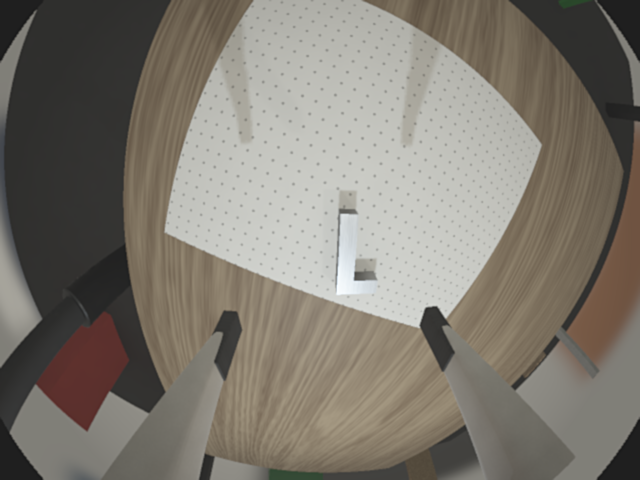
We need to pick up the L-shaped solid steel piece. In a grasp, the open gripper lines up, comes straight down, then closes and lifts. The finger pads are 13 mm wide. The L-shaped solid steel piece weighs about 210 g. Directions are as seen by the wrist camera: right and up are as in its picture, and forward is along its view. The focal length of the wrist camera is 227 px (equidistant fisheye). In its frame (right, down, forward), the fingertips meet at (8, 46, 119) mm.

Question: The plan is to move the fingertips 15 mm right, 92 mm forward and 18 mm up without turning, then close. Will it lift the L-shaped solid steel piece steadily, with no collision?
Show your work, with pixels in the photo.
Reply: Open fingertips: (288, 269) and (397, 268)
Their height above the table: 11 mm
Way in: clear.
The fingers overlap it by 6 mm from their tips.
Width at the pads: 14 mm
Once gripped, the pads press on it head-on.
Weight: about 210 g
Center of mass: (350, 260), 9 mm horizontally from the middle of where it's gripped
The pads can hold that.
Answer: Yes.
